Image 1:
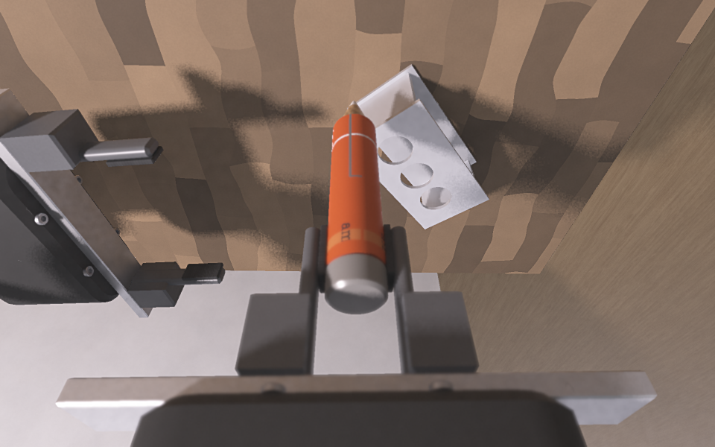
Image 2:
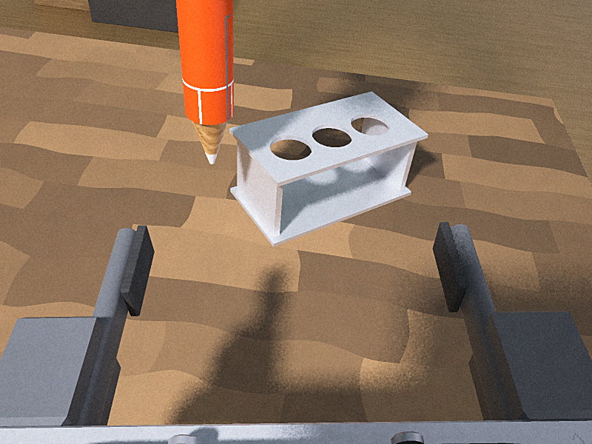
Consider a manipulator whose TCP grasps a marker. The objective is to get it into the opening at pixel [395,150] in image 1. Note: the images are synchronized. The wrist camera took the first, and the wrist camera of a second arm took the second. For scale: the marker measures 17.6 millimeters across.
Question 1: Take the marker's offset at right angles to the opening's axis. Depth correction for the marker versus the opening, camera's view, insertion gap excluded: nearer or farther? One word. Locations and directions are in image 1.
farther

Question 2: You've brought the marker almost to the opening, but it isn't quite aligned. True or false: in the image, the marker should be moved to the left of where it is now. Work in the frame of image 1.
False
